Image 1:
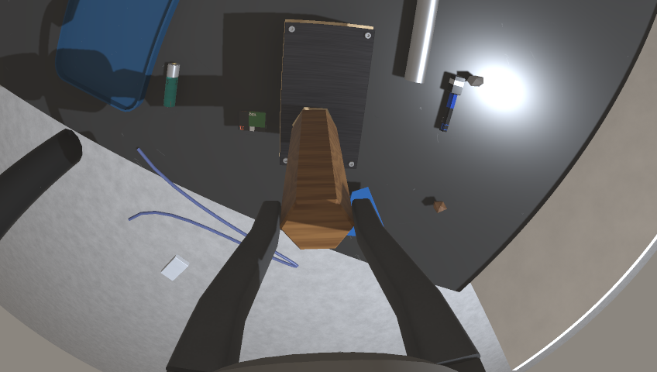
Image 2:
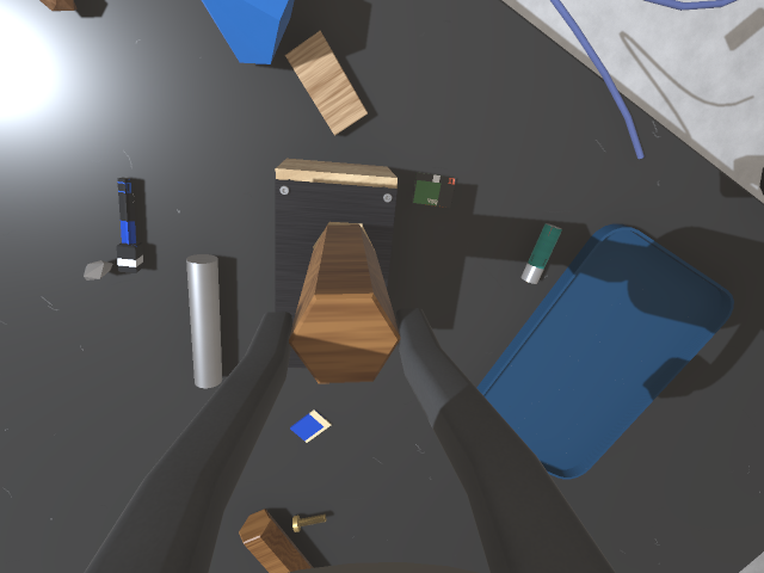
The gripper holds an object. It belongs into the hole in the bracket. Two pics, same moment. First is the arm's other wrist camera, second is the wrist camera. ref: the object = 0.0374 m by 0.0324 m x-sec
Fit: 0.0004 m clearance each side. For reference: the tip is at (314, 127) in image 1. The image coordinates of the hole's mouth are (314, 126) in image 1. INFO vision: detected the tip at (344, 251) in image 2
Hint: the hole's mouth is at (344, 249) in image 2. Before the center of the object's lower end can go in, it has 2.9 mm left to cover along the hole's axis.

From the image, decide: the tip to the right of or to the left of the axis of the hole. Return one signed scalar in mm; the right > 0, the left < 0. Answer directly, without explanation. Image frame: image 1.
0.0
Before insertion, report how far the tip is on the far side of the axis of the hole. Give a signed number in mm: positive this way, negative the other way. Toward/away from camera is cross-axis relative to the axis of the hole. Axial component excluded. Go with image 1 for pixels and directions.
-0.2
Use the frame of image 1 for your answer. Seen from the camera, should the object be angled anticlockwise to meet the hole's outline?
No
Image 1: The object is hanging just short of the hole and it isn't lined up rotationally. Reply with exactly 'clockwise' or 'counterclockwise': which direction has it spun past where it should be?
counterclockwise
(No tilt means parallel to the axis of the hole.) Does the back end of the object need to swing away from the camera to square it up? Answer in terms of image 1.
No
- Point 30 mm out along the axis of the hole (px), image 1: (314, 139)
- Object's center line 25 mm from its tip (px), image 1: (314, 140)
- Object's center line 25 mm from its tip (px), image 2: (344, 262)
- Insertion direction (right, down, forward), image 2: [-0.09, -0.38, 0.92]
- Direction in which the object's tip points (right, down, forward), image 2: [-0.08, -0.32, 0.94]
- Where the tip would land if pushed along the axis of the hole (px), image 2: (344, 249)
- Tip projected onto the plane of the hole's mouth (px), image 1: (314, 126)
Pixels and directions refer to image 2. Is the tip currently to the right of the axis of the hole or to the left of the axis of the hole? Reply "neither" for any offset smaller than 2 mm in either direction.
neither
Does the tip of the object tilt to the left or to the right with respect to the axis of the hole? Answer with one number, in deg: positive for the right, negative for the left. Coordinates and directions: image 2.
1
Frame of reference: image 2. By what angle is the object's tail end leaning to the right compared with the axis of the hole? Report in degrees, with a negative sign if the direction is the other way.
-1
